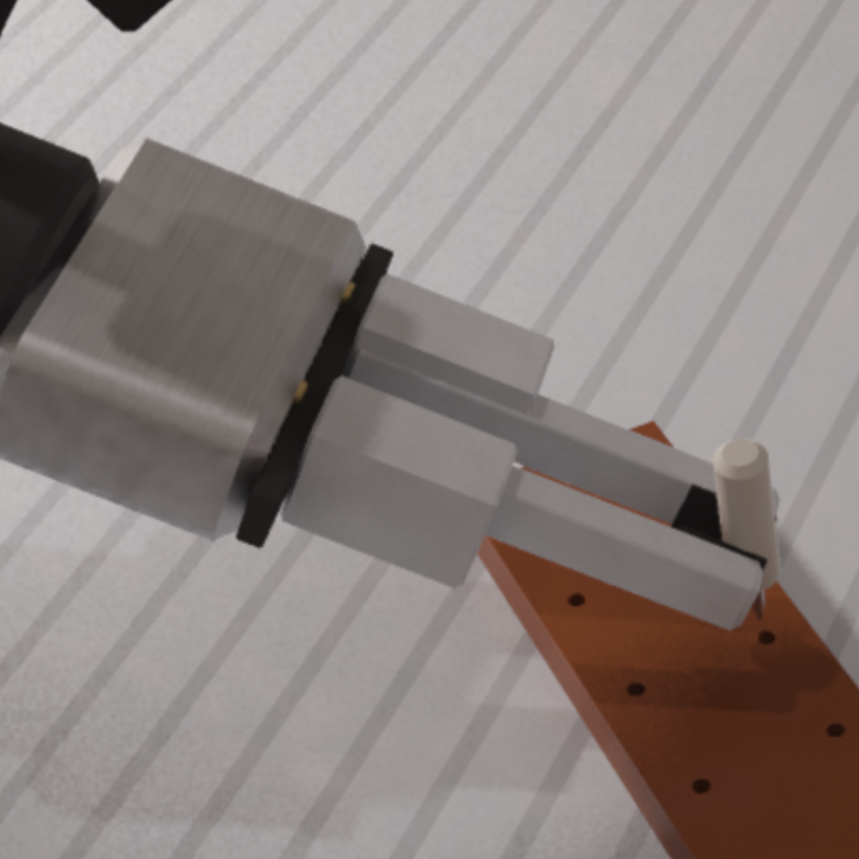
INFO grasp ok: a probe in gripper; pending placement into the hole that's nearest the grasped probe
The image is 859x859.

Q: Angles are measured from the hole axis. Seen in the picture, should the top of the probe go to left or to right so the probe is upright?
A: right
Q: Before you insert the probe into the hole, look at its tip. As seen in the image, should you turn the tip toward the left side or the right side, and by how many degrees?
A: The left side, 2 degrees
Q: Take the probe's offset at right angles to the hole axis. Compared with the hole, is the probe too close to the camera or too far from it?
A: Too close
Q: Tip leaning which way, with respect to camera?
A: Away from the camera.
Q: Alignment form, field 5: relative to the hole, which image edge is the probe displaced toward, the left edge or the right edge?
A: Left edge
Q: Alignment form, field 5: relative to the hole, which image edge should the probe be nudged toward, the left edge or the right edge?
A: Right edge
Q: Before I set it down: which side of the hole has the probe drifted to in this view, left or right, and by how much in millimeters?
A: Left, 1.4 millimeters
